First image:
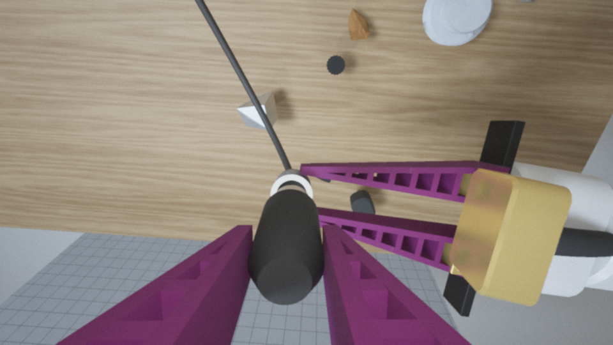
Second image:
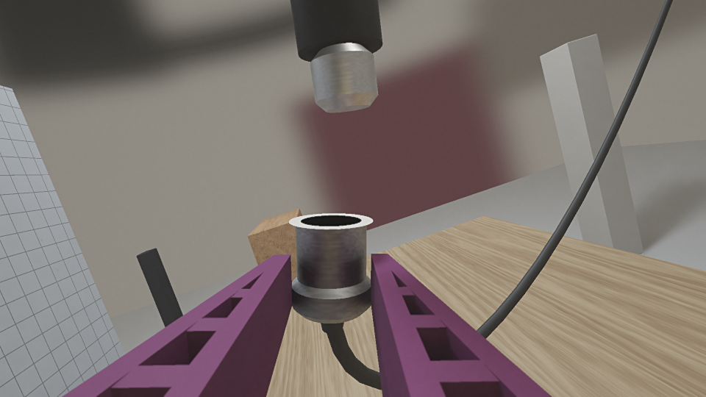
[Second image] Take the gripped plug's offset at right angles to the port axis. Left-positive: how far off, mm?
-5 mm
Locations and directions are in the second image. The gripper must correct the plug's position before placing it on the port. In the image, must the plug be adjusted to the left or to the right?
To the left
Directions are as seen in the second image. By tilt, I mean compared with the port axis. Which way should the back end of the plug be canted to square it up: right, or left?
It should be canted right.
